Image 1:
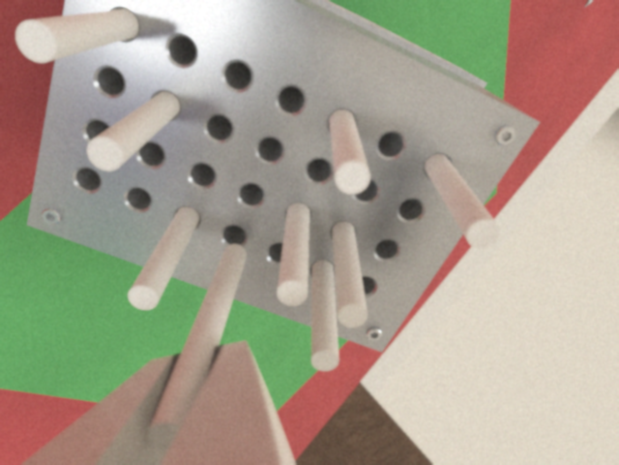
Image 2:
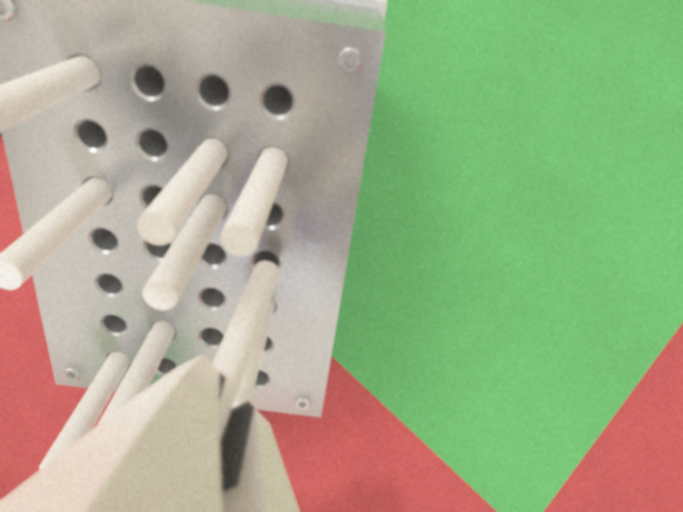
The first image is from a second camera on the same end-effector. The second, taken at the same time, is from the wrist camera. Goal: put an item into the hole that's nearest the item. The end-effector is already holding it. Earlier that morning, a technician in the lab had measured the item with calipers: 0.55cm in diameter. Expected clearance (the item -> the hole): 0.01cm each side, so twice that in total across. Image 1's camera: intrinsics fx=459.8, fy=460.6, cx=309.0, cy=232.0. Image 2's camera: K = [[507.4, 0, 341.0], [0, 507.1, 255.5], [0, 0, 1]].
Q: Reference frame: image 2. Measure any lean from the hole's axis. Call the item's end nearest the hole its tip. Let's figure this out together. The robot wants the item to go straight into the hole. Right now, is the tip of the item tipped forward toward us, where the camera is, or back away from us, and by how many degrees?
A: Forward toward us, 3 degrees.
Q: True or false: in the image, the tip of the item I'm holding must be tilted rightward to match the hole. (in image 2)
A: False
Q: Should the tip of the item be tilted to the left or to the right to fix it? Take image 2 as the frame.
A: The tip should be tilted to the left.
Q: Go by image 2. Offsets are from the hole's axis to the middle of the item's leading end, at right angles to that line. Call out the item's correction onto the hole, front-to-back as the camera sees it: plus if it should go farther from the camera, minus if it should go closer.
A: +1.8 mm
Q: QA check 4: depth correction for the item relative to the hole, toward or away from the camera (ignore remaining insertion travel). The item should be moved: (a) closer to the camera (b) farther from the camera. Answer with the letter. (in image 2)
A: b
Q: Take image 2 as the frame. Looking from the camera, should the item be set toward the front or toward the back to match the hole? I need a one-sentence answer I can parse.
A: It should be set toward the back.
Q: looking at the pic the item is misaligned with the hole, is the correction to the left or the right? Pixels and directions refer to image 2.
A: to the left
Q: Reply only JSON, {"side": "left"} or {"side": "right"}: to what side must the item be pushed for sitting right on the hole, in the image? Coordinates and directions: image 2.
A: {"side": "left"}
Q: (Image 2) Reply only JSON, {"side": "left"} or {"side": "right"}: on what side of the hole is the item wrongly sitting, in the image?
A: {"side": "right"}
